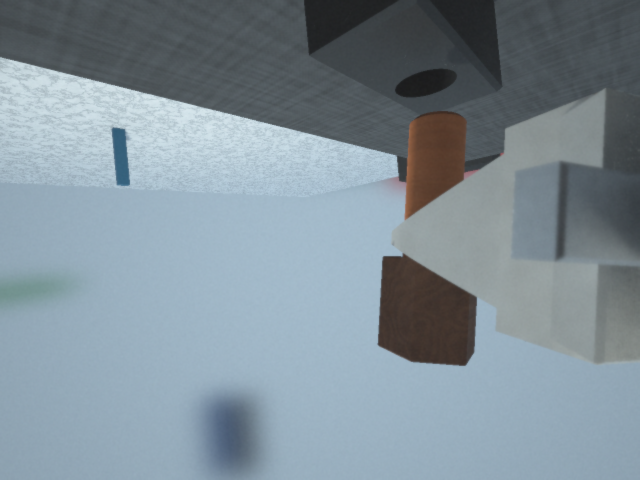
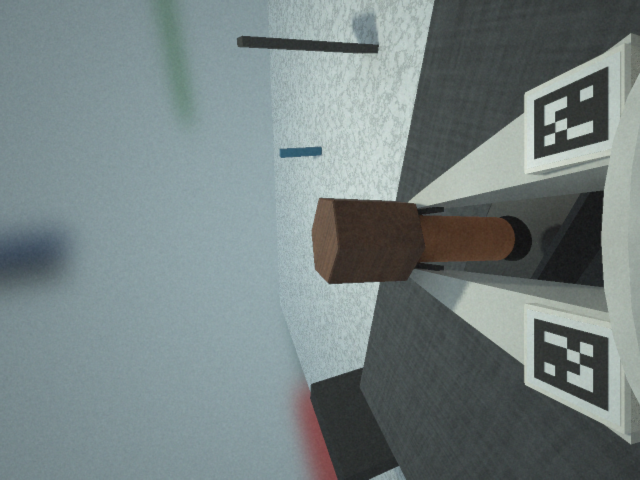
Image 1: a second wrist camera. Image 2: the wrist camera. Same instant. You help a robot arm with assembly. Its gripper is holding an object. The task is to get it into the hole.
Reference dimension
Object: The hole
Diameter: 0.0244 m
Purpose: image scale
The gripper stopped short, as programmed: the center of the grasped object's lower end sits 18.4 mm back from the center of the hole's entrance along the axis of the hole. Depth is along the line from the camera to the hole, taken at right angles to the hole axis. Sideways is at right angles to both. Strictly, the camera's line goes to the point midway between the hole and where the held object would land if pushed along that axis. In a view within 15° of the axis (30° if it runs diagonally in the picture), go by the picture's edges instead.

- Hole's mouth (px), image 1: (425, 84)
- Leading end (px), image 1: (437, 120)
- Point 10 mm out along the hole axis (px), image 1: (427, 108)
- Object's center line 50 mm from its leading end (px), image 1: (430, 250)
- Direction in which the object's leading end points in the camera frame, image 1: [0.06, -1.00, 0.02]
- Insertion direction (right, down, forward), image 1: [-0.09, -1.00, 0.00]
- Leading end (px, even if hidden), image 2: (497, 238)
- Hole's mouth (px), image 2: (508, 238)
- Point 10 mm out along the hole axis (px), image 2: (494, 241)
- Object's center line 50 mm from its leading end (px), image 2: (406, 238)
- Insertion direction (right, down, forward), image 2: [0.94, -0.15, 0.31]
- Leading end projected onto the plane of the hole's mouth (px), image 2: (524, 233)
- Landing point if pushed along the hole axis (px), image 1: (432, 72)
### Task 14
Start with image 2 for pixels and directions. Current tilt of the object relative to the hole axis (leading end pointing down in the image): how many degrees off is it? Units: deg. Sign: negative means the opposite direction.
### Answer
9
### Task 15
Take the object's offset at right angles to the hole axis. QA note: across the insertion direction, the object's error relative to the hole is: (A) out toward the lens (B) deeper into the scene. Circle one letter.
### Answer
A
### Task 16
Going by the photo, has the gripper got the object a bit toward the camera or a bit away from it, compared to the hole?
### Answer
A bit toward the camera, 9 mm.
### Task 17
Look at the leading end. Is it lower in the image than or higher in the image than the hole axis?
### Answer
Higher
